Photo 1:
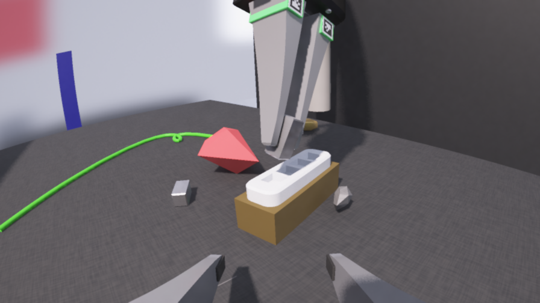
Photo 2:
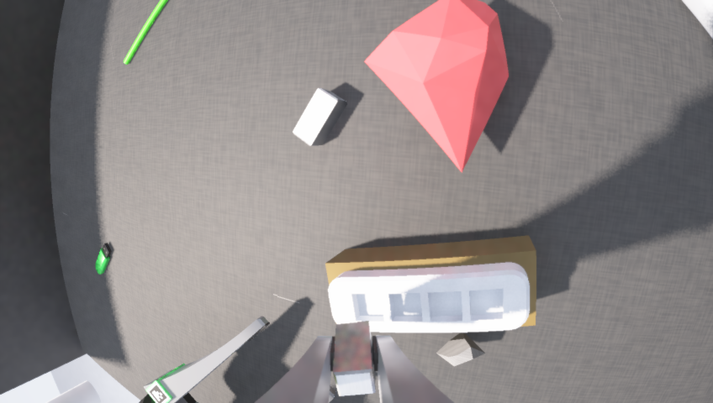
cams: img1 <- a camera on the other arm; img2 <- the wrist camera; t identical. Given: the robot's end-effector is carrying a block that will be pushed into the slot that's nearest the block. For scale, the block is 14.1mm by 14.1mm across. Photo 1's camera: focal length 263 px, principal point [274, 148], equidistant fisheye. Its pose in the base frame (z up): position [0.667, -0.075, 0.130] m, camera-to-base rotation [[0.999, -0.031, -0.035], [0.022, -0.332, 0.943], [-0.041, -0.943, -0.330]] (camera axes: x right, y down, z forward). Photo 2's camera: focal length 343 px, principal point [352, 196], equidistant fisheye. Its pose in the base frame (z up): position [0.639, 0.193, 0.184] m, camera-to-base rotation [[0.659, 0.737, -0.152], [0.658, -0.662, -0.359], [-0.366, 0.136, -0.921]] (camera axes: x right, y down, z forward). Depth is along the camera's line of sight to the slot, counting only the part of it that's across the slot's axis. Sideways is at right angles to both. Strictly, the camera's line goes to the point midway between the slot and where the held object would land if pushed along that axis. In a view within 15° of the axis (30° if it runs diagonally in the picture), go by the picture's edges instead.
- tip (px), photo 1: [277, 156]
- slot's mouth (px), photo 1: [274, 178]
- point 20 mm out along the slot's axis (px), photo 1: [273, 154]
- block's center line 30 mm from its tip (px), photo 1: [291, 117]
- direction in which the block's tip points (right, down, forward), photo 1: [-0.34, 0.92, 0.19]
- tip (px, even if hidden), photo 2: [354, 333]
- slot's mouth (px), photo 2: [367, 307]
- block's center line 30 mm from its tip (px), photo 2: [354, 384]
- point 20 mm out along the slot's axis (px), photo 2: [352, 327]
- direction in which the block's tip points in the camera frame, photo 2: [0.00, -0.31, 0.95]
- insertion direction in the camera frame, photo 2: [0.37, -0.14, 0.92]
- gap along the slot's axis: 19.1 mm
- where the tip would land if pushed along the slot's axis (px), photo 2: [368, 314]
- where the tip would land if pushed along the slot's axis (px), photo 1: [277, 179]
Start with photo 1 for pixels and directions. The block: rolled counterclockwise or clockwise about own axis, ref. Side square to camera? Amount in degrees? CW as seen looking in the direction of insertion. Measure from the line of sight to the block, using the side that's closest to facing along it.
clockwise, 34 degrees
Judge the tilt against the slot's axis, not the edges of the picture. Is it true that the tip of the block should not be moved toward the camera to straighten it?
Yes
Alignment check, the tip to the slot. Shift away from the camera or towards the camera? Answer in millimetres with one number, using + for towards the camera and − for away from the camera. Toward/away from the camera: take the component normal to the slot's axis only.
-2.2
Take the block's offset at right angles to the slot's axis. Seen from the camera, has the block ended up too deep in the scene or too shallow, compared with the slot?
Too shallow
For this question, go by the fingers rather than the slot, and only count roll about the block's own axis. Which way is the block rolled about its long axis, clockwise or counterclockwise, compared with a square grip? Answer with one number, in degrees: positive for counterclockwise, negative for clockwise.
7
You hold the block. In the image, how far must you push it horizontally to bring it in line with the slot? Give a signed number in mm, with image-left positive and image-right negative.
+2.8 mm
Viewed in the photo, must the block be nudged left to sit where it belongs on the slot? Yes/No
Yes
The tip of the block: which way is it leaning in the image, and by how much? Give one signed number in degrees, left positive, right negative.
22°
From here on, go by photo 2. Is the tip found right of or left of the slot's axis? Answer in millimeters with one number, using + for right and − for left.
2.3
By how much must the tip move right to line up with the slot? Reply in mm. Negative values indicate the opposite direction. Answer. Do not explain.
-2.3
